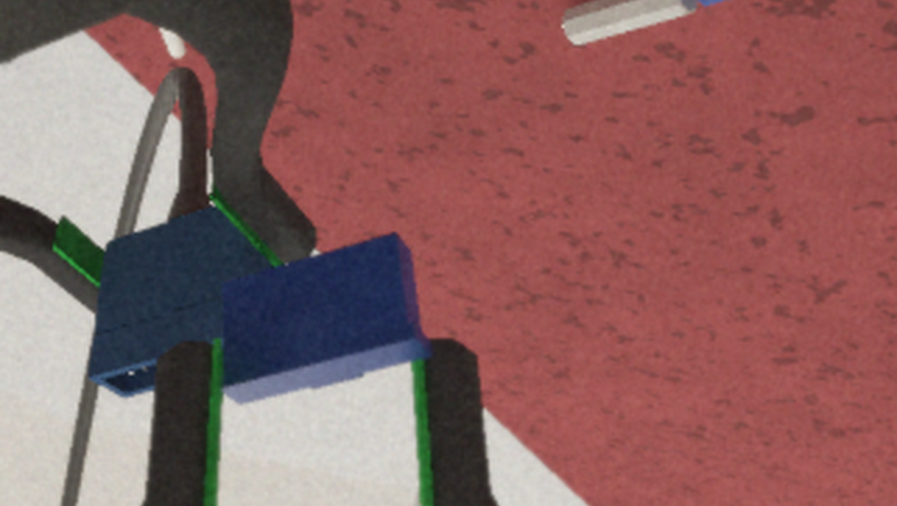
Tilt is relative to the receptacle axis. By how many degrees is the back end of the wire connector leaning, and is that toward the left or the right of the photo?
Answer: 4°, toward the right.
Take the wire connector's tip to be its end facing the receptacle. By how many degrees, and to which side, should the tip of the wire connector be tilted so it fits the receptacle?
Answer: 4° to the right
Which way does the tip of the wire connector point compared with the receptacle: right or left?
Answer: Left
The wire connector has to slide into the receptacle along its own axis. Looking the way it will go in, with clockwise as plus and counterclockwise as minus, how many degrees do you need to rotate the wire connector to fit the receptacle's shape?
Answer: -5°
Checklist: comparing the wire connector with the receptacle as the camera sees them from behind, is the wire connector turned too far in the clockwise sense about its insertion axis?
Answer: Yes
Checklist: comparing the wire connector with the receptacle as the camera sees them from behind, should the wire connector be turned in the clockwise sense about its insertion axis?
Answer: No
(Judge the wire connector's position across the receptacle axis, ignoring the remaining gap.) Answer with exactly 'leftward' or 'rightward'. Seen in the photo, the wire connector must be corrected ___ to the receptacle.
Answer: leftward
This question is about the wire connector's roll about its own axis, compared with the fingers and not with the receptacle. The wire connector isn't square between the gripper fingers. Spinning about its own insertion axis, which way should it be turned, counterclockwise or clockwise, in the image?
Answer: clockwise
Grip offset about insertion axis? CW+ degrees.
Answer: -24°
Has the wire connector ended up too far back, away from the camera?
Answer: No
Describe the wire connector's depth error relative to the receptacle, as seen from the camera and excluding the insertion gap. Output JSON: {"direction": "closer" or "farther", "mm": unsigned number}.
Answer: {"direction": "closer", "mm": 31.2}
